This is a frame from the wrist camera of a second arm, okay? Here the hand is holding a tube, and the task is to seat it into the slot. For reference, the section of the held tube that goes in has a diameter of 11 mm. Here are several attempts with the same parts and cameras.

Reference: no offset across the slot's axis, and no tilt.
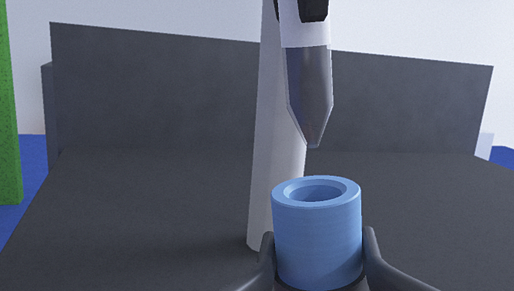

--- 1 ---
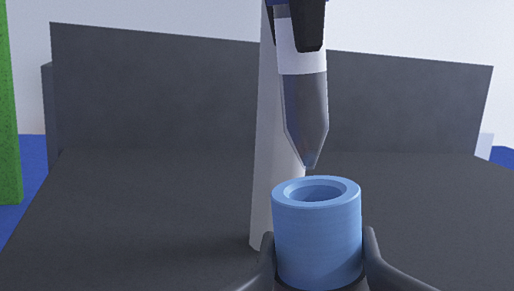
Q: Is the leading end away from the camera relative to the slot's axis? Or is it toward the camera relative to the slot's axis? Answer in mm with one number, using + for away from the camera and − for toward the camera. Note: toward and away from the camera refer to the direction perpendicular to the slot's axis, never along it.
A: 1.0
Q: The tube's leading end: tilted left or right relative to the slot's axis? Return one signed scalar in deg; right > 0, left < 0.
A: 0

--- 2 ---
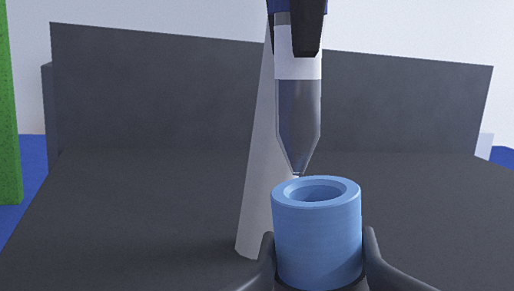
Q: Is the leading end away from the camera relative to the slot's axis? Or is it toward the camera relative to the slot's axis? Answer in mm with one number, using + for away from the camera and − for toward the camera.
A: 2.2
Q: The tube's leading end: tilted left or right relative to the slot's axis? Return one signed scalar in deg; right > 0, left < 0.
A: -4

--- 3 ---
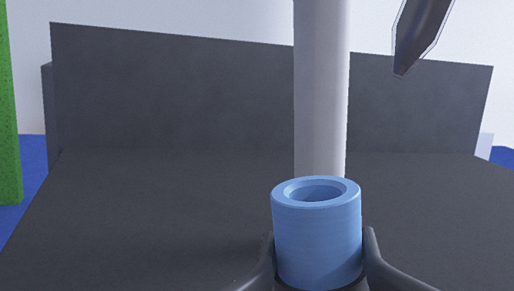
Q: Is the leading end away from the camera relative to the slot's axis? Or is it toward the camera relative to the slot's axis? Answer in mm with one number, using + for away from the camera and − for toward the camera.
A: 6.9
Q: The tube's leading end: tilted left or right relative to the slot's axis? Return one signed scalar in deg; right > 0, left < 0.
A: -23
